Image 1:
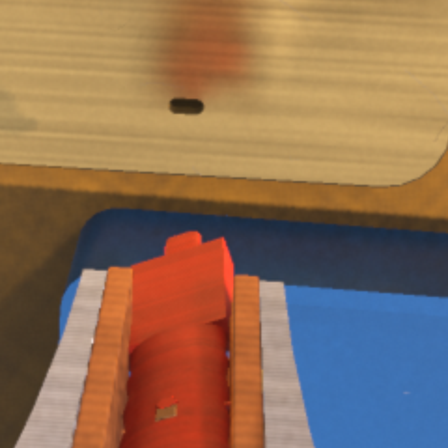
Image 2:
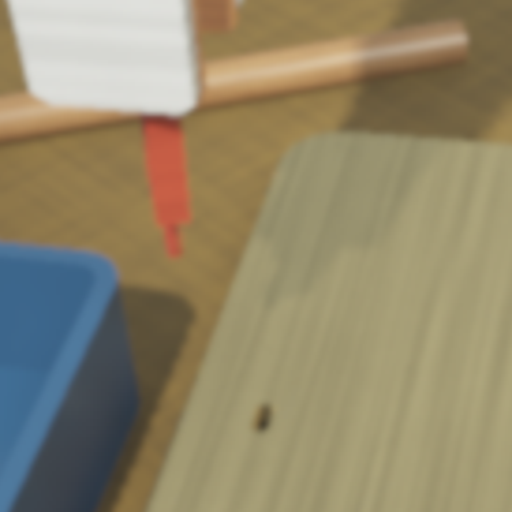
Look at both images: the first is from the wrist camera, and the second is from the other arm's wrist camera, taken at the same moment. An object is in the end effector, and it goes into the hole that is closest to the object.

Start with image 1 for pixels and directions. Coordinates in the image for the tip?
(183, 240)
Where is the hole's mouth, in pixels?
(186, 106)
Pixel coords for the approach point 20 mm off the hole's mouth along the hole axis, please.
(179, 163)
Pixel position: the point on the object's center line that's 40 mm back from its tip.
(175, 423)
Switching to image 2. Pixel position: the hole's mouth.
(262, 417)
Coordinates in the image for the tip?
(173, 246)
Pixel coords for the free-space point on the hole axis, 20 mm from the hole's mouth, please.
(247, 281)
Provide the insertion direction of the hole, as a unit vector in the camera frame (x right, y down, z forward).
[0.04, 0.69, 0.72]
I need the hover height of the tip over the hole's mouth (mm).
24.4 mm
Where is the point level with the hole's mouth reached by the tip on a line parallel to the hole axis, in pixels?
(198, 416)
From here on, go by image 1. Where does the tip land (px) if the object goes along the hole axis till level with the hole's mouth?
(190, 161)
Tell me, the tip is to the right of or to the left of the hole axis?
Right
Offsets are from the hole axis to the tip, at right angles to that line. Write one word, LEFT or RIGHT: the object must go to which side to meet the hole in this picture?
LEFT
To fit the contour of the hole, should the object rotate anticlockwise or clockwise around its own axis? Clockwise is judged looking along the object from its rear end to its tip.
Clockwise
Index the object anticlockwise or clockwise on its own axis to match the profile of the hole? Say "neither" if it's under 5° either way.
Clockwise
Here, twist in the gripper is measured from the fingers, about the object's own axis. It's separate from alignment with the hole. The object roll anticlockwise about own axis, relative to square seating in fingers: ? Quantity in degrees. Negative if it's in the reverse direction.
22
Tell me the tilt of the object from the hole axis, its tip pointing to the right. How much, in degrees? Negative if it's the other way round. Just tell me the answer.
-1
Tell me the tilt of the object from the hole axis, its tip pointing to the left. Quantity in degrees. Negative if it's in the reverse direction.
1
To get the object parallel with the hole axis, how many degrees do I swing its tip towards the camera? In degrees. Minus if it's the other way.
2
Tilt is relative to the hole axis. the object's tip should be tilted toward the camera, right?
yes
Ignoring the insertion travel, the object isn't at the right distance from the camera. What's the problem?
It's too far from the camera.
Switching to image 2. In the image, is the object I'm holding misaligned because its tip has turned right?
No
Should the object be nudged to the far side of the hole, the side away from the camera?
No
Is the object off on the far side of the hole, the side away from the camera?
Yes
